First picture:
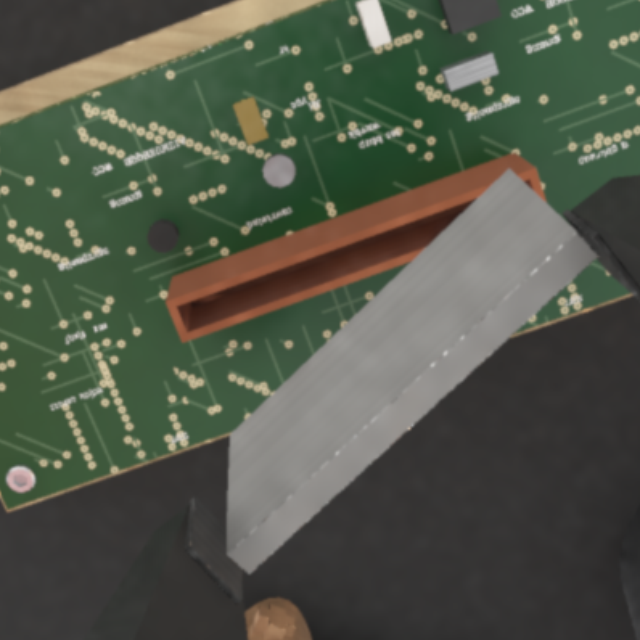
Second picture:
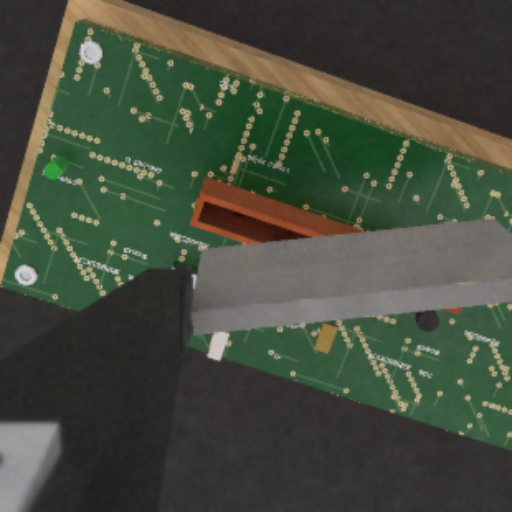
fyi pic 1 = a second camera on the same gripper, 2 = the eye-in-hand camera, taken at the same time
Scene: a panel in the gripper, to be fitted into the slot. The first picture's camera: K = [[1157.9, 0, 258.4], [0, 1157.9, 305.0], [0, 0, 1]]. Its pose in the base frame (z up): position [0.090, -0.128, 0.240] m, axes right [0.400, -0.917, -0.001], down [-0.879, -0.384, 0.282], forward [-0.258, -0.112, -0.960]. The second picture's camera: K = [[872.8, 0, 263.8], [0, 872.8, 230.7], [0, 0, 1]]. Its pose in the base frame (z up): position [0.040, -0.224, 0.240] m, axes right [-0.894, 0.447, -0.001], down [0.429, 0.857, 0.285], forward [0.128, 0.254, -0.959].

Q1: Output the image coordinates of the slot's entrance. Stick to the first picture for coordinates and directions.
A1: (355, 257)
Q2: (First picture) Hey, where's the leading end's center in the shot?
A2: (373, 315)
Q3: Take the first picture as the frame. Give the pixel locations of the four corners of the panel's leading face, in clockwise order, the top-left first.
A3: (230, 434), (509, 167), (528, 187), (249, 450)
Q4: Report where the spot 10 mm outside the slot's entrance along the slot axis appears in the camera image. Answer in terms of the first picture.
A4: (360, 272)
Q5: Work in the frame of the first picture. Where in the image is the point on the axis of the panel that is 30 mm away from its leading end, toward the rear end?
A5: (396, 386)
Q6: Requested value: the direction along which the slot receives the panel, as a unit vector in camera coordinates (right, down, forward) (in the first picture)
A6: [0.00, -0.28, 0.96]
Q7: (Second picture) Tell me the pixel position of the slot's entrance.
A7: (331, 255)
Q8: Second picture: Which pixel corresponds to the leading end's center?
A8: (348, 243)
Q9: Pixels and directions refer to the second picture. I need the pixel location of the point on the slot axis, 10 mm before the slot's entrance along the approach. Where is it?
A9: (335, 269)
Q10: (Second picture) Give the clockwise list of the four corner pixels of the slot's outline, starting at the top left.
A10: (204, 200), (463, 288), (454, 307), (197, 221)
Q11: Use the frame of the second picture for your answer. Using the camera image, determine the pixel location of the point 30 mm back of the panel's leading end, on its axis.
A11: (366, 288)
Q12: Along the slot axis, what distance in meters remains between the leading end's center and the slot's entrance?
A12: 0.0117 m
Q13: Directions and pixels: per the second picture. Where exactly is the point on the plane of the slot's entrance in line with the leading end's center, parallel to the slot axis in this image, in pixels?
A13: (343, 227)
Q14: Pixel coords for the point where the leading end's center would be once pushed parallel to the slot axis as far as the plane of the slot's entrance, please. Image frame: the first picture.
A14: (367, 295)
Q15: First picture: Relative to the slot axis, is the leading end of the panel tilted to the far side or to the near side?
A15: near side
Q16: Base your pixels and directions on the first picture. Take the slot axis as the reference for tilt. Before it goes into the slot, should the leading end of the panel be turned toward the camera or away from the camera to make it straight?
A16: away
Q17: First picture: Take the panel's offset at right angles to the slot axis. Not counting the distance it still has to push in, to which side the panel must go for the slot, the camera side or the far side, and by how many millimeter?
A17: To the camera side, 6.9 mm.
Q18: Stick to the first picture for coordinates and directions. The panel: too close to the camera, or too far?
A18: Too far
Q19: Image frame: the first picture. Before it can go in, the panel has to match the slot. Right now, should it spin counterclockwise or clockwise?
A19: clockwise
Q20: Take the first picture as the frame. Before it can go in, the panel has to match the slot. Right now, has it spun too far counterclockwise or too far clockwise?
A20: counterclockwise
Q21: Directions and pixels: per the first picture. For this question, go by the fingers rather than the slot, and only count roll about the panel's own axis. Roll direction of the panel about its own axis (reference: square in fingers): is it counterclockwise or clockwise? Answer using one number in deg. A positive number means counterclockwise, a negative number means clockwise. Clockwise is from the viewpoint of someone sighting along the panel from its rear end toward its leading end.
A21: 6.0
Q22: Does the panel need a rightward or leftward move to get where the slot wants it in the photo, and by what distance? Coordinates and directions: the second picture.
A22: Leftward, 4.2 mm
